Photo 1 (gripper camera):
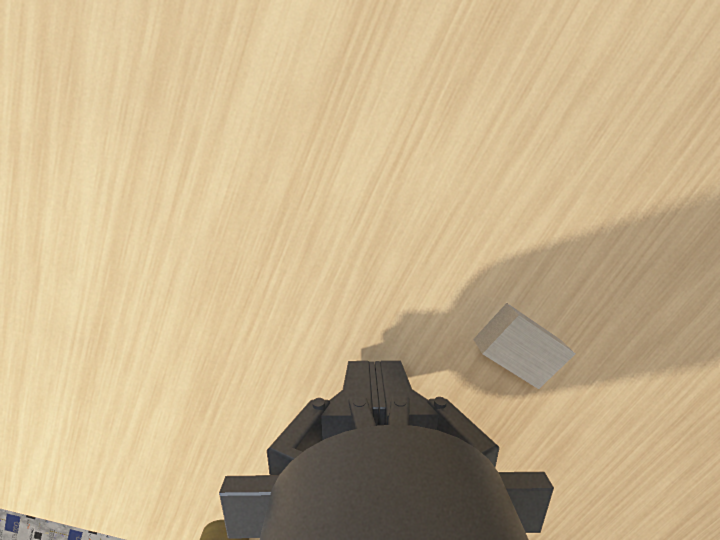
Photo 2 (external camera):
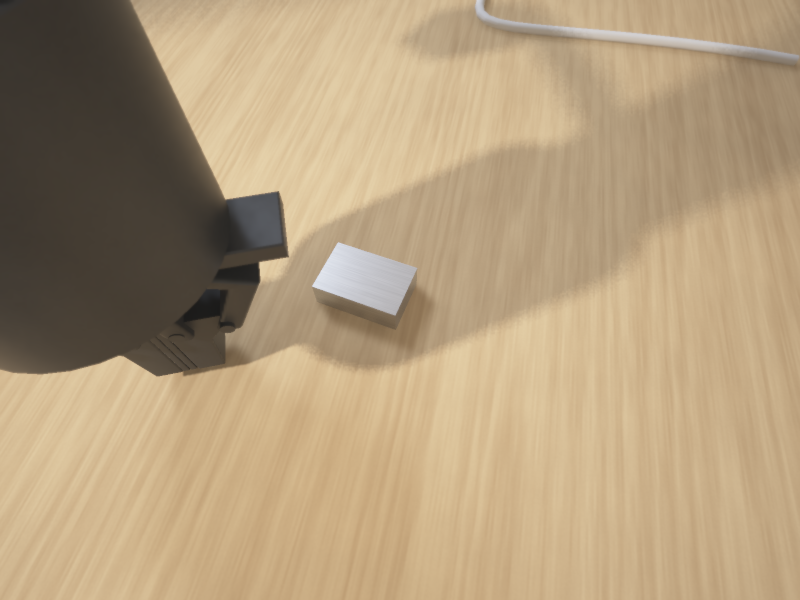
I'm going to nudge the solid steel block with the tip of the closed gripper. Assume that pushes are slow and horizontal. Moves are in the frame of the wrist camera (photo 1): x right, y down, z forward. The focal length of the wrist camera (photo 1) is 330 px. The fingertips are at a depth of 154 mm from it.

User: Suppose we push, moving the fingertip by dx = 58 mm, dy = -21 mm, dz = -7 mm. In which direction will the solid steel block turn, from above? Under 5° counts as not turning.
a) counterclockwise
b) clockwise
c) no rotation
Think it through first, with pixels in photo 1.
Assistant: The push goes from (374, 375) to (506, 333).
In photo 1, it goes mostly right.
The center of mass is at (522, 346).
The push's line passes above the center of mass.
Pushing right, above the center of mass, turns it clockwise.
Answer: b
